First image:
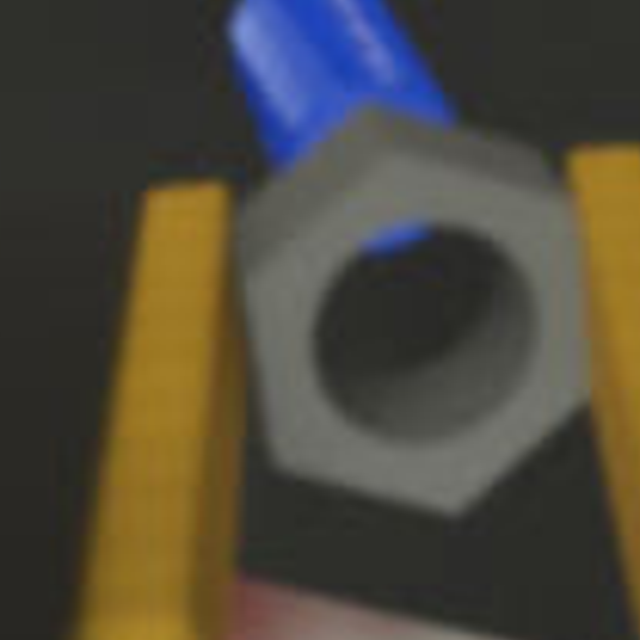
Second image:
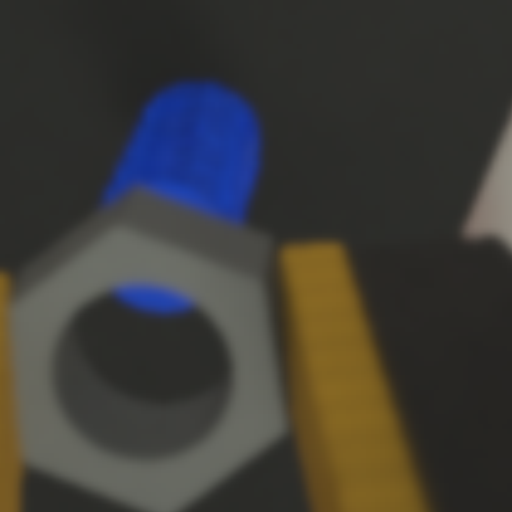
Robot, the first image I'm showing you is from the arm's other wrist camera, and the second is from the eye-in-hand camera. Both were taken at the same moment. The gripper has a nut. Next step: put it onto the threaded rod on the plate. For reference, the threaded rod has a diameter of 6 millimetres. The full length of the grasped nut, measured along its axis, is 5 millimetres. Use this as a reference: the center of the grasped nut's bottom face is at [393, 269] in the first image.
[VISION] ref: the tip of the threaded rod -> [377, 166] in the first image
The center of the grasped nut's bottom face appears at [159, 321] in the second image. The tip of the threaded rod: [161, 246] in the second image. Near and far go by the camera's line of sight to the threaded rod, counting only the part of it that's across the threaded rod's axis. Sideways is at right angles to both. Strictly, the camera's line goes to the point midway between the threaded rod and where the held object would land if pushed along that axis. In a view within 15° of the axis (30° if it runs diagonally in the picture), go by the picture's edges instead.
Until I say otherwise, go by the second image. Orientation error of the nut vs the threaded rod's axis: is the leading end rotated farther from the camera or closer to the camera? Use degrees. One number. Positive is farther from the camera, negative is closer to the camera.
0
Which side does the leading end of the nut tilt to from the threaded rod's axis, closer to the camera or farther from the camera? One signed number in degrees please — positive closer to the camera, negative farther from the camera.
0
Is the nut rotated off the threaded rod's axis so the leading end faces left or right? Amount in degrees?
0°
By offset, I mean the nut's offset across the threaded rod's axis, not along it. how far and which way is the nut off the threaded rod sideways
0.9 mm right
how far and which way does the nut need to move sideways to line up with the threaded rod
0.9 mm left
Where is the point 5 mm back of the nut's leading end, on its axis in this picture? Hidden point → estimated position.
[142, 372]
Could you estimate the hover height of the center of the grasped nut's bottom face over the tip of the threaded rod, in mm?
8.7 mm
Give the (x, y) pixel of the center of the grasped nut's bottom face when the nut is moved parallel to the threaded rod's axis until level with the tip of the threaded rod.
[185, 243]
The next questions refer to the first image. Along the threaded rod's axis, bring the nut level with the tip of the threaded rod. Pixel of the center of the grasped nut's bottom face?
[346, 172]
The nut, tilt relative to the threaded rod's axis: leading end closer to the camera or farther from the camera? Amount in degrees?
0°
